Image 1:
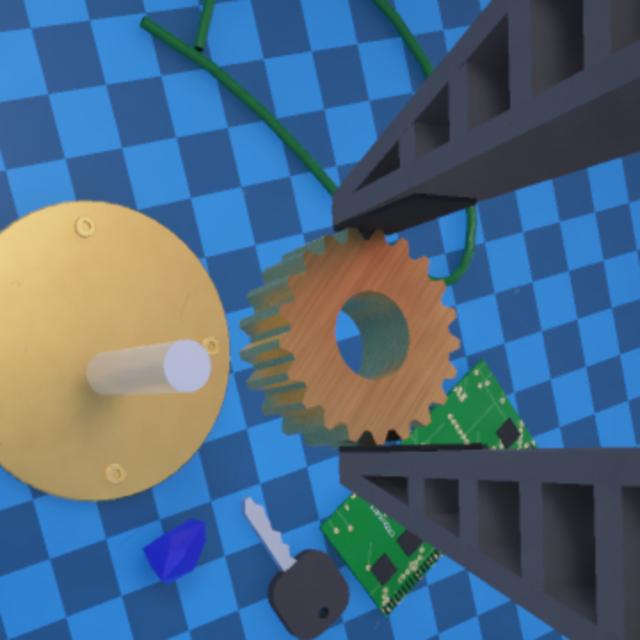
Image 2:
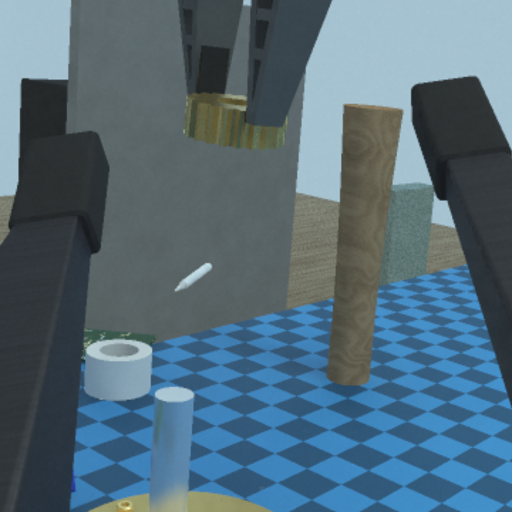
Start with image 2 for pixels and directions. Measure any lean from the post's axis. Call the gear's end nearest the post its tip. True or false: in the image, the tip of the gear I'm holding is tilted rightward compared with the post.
False
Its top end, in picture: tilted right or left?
right
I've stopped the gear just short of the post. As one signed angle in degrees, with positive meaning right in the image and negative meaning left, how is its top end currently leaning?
2.6°
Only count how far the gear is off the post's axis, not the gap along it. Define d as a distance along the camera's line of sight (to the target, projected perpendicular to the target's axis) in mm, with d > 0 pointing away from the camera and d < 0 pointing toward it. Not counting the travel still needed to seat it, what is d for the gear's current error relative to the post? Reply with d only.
7.9
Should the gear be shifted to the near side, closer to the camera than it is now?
Yes
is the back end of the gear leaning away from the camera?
no
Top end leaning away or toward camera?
toward
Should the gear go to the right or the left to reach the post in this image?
The left
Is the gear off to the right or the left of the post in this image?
The right
